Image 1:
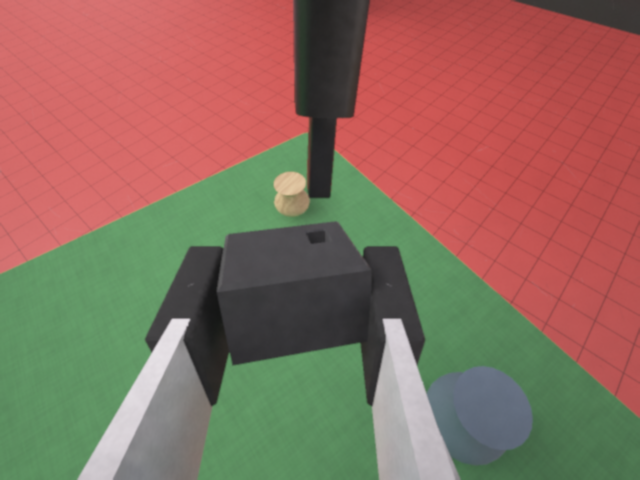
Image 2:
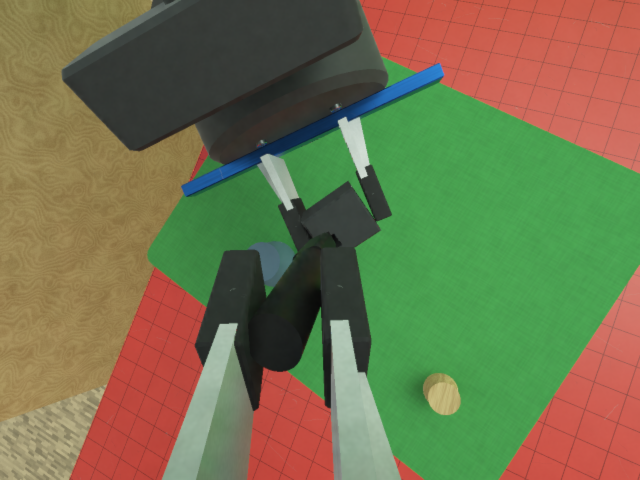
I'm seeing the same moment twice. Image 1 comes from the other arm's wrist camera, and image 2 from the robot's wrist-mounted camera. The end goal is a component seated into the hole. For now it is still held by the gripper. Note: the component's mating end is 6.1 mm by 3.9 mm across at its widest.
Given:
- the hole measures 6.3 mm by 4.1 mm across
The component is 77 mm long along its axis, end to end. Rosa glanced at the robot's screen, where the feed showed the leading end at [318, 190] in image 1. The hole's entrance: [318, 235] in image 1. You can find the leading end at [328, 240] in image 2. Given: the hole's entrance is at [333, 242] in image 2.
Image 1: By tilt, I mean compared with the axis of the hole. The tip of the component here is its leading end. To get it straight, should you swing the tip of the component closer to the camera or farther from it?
closer

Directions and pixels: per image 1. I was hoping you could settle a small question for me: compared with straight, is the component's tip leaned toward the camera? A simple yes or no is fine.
No

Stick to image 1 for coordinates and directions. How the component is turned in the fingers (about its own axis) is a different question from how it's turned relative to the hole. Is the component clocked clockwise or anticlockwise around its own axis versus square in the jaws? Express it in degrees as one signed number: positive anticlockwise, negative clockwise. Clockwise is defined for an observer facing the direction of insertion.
27.4

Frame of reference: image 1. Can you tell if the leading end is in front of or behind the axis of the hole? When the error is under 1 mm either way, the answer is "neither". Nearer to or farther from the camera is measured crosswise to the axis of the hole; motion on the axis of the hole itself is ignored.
In front

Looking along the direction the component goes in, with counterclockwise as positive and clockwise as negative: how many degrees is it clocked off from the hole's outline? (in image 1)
-6.2°

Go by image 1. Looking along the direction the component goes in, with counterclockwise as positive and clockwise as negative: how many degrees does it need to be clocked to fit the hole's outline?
6.2°
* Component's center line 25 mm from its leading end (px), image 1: [327, 23]
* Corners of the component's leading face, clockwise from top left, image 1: [306, 182], [327, 183], [330, 198], [308, 198]
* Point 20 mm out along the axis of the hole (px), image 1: [312, 136]
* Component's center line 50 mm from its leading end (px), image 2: [303, 286]
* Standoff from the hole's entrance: 11 mm
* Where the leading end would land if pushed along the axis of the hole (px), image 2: [327, 230]
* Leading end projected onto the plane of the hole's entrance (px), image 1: [321, 248]

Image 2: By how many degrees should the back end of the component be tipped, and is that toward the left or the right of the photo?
8.4°, toward the right.
